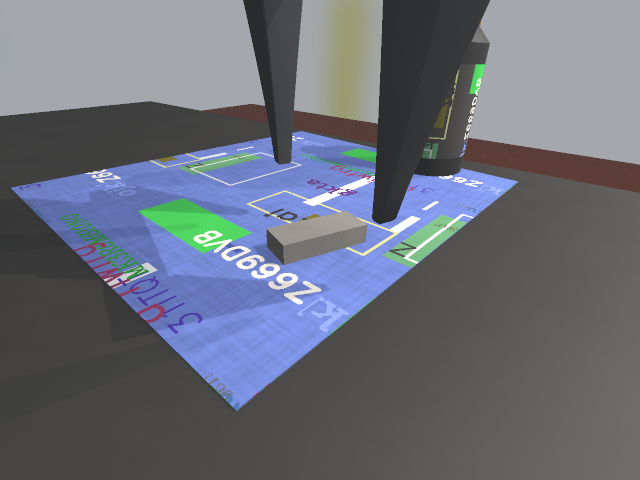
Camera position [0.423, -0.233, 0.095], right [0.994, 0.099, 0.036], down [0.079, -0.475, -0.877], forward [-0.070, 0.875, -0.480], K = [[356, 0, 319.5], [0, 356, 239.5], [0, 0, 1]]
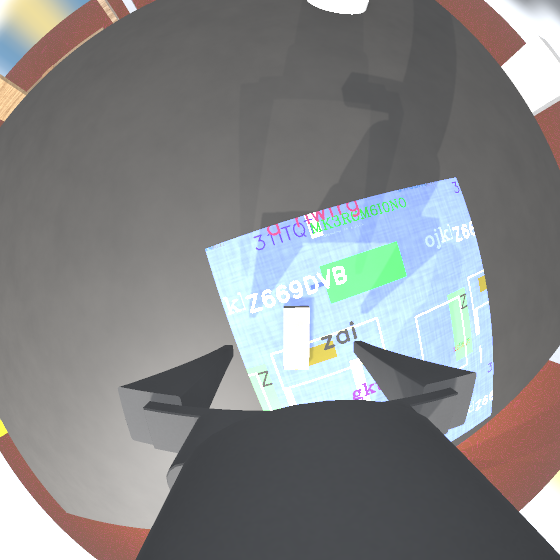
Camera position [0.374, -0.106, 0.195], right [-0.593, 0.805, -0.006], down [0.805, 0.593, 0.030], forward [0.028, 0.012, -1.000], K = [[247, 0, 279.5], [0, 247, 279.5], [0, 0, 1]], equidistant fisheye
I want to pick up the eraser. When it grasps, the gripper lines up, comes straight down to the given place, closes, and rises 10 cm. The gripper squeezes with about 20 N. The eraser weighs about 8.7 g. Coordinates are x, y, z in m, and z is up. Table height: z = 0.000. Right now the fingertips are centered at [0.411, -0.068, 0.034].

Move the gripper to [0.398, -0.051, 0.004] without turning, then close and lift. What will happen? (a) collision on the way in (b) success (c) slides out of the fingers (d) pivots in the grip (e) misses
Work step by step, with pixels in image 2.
Open fingertips: [267, 338] and [367, 334]
Their height above the table: 0.004 m
Way in: clear.
The fingers overlap it by 0.007 m from their tips.
Width at the pads: 0.019 m
Once gripped, the pads press on it head-on.
Weight: about 8.7 g
Center of mass: [296, 337], 0.001 m horizontally from the middle of where it's gripped
The pads can hold that.
Answer: b

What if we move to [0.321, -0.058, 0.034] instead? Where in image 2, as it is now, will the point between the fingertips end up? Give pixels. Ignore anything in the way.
[382, 252]

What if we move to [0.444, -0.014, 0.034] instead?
[323, 420]

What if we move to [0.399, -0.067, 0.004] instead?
[301, 327]

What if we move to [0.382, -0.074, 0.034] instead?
[312, 310]

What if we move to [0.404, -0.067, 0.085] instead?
[309, 372]
